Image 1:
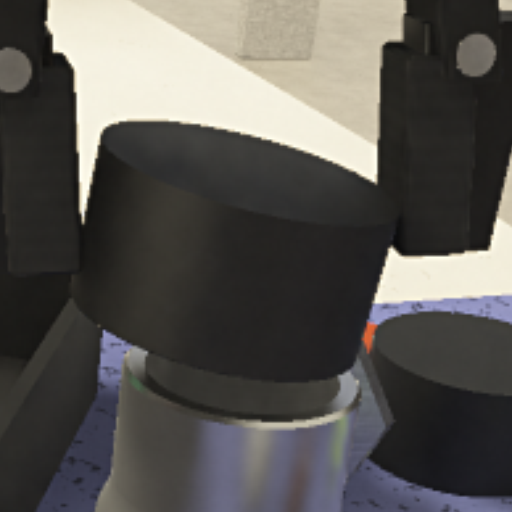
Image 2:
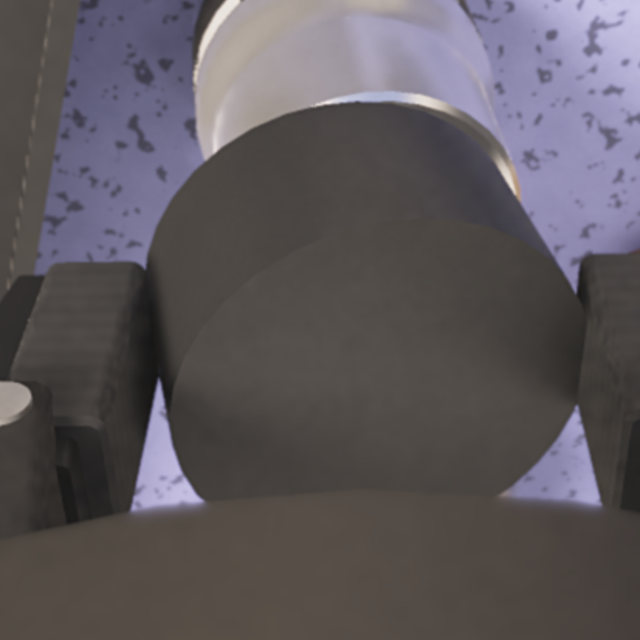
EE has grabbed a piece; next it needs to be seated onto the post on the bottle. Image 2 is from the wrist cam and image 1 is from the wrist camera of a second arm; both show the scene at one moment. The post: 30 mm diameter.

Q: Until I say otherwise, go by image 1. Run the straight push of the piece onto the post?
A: Not yet. Tilt the piece's back end 6° left and 3° towards the camera, pivoting on its leading end. Shift the piece 4 mm right and 1 mm away from the camera. Then guide it straight on.
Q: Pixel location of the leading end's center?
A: (214, 321)
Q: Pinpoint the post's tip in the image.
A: (242, 372)
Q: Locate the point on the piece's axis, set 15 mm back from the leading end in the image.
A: (244, 201)
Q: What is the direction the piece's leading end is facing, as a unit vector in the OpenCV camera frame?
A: [-0.23, 0.84, 0.49]
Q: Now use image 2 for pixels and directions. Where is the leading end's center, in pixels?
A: (334, 271)
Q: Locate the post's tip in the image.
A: (372, 230)
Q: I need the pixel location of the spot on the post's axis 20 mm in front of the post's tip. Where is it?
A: (402, 364)
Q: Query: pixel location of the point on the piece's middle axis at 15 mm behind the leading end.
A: (374, 372)
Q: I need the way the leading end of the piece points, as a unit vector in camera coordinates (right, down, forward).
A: [-0.22, -0.63, 0.74]
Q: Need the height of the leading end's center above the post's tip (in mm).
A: 6 mm
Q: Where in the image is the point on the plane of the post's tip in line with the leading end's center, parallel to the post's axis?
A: (328, 232)
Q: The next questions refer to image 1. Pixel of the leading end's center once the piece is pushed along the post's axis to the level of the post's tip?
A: (207, 369)
